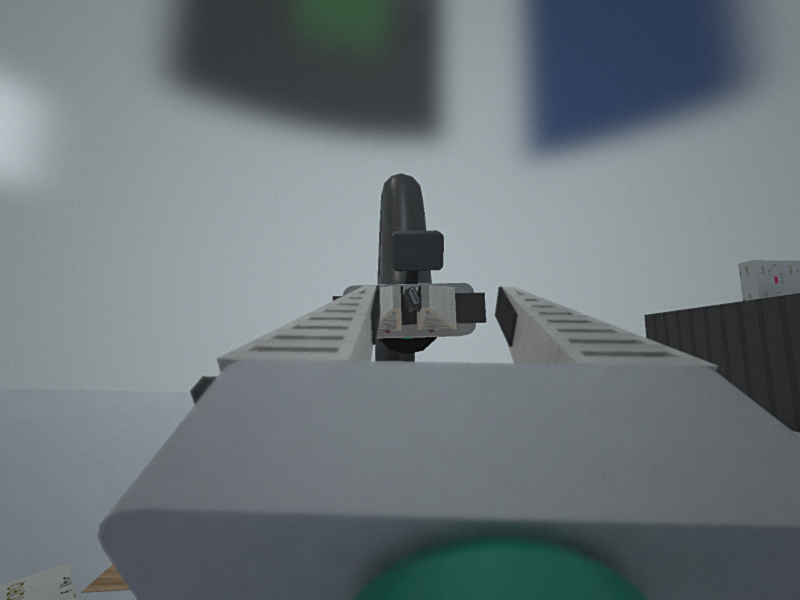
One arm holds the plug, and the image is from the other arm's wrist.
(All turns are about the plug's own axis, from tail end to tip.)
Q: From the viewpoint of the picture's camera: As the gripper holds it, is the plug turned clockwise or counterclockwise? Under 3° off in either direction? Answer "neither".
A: counterclockwise
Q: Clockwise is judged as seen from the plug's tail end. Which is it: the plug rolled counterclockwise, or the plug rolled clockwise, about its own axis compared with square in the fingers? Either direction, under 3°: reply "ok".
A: clockwise
